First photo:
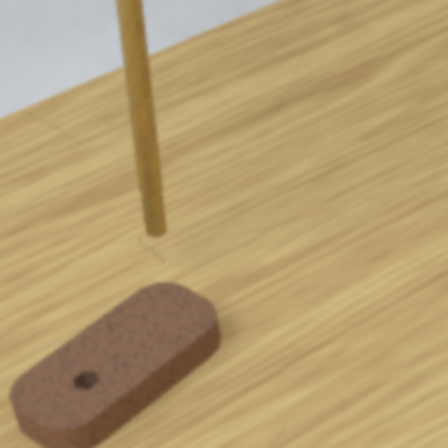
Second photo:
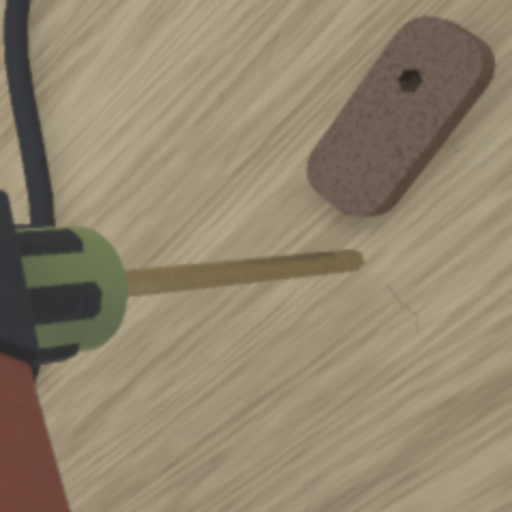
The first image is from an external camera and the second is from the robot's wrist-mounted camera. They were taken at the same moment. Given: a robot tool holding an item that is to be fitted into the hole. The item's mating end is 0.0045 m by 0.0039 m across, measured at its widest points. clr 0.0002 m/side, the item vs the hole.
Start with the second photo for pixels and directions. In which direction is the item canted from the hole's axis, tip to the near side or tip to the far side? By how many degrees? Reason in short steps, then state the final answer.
If it were straight, the item would be seen about 26° from end-on
It's seen about 30° from end-on
Its tail end leans 30 - 26 = 4° to the far side, so its tip points to the near side
=> 4 degrees to the near side
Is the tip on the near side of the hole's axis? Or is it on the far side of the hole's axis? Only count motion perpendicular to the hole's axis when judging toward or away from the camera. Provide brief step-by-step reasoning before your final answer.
The second photo: tip at [354, 260], hole at [409, 80]
The first photo: tip at [156, 231], hole at [86, 380]
Let g be the gap along the axis, d the offset away from the second photo's camera, and s the offset downward in the second photo
s ≈ 34.9 mm
In the second photo it looks 2.4 mm out along the axis: 0.41 g + 0.9 d - 0.15 s = 2.4
In the first photo it looks 23.8 mm out along the axis: 0.74 g - 0.27 d + 0.62 s = 23.8
Solving: g = 5.2 mm, d = 6.1 mm
=> Far side
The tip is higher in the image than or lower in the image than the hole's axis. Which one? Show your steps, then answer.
Tip at [354, 260], hole at [409, 80]
Gap along the axis ≈ 5.2 mm
Pushed straight in, it lands at [367, 259]
Its miss has a component of 179.7 px toward the bottom of the picture
Scale that way ≈ 5.15 px/mm
Offset = 179.7 / 5.15 = 34.9 mm
=> Lower
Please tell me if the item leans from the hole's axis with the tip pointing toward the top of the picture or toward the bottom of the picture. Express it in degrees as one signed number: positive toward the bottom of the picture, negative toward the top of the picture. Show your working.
Tip at [354, 260]
50 mm back along its center line: [198, 276]
If it were straight, that would be at [213, 270]
The difference has a component of 7.2 px toward the bottom of the picture
At about 5.91 px/mm, that's 7.2 / 5.91 = 1.2 mm
Its tail end leans asin(1.2 / 50) = 1° that way, so its tip points toward the top of the picture
=> -1
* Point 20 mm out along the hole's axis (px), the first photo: [63, 294]
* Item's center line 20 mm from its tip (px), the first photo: [145, 142]
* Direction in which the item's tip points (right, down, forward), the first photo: [-0.01, 0.72, 0.70]
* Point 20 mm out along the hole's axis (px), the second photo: [361, 73]
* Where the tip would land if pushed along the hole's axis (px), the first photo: [160, 253]
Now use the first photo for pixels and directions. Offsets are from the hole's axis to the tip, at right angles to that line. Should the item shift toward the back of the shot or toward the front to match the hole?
Toward the front
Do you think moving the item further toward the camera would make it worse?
No
